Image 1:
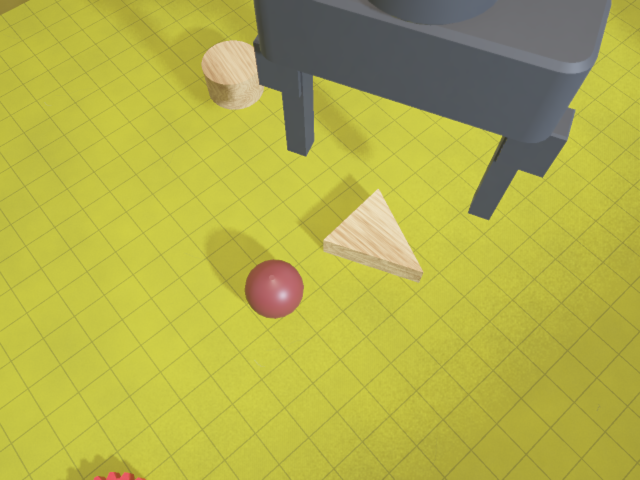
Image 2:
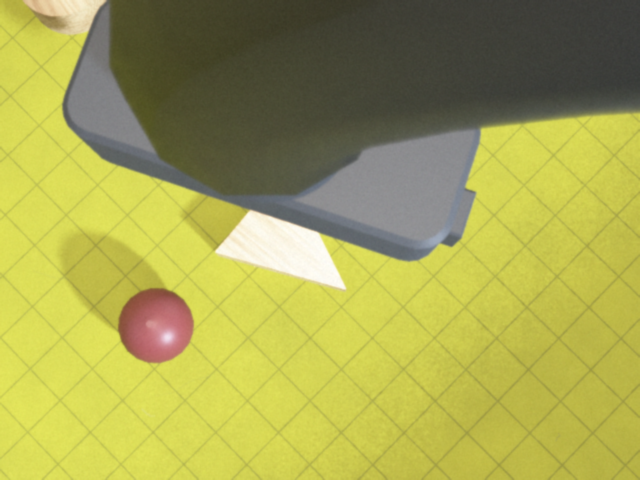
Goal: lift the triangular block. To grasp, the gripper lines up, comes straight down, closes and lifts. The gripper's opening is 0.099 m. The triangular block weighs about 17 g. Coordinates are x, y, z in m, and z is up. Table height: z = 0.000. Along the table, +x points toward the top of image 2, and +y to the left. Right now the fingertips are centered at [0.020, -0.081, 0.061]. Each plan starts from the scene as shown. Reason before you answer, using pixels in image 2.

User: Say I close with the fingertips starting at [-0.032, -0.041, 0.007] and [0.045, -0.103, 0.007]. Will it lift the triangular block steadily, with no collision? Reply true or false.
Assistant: Open fingertips: [209, 314] and [334, 160]
Their height above the table: 0.007 m
Way in: a finger hits the ball at [176, 324].
Answer: false

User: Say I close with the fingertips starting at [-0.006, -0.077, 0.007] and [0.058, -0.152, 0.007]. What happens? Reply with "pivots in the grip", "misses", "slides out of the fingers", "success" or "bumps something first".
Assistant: Open fingertips: [281, 262] and [431, 135]
Their height above the table: 0.007 m
Way in: a finger hits the triangular block at [284, 271].
Answer: bumps something first
